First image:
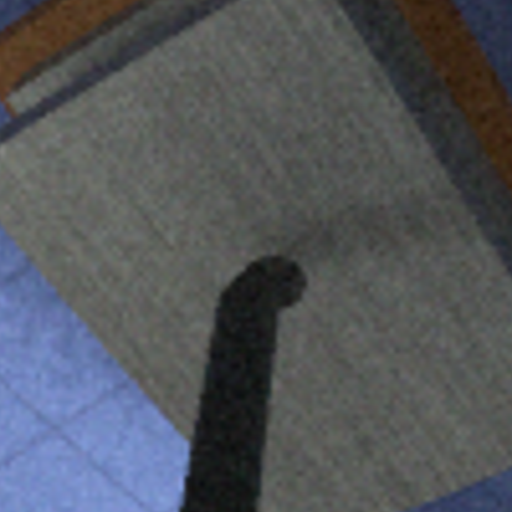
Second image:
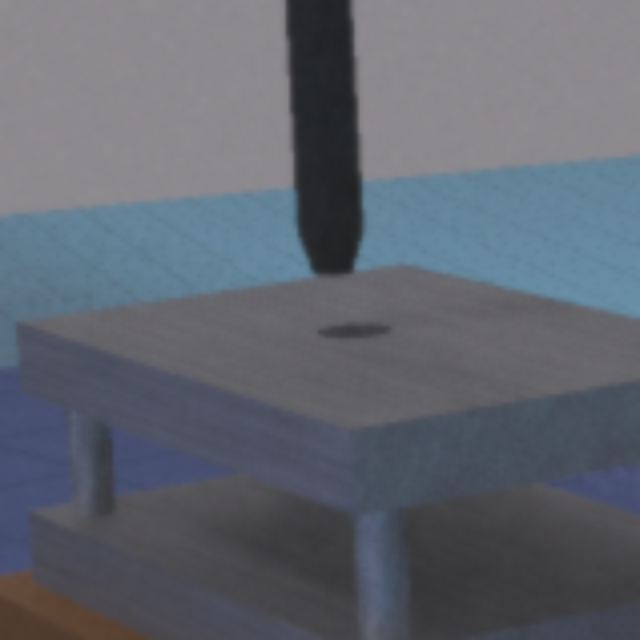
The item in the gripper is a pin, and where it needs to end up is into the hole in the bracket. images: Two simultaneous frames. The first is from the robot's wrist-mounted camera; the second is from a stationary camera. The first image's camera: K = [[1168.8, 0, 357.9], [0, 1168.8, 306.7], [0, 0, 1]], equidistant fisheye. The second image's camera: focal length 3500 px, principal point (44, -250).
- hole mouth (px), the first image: (274, 282)
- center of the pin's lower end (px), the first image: (251, 286)
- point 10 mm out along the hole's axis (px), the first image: (266, 331)
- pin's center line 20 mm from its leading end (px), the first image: (235, 396)
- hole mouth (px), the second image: (354, 331)
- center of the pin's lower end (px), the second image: (332, 272)
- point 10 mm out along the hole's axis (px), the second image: (348, 237)
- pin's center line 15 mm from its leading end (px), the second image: (325, 132)
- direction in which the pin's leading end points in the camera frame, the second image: [0.05, 1.00, 0.02]
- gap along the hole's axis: 6 mm
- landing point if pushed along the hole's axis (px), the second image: (336, 326)
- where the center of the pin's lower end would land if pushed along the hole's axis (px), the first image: (256, 259)
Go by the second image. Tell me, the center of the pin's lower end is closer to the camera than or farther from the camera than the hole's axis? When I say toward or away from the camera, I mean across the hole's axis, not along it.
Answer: farther
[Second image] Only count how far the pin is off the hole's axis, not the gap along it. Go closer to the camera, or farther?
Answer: Closer.
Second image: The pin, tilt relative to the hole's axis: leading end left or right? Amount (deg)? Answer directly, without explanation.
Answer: 0.7° left
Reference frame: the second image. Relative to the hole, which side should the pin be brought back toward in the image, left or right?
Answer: Right
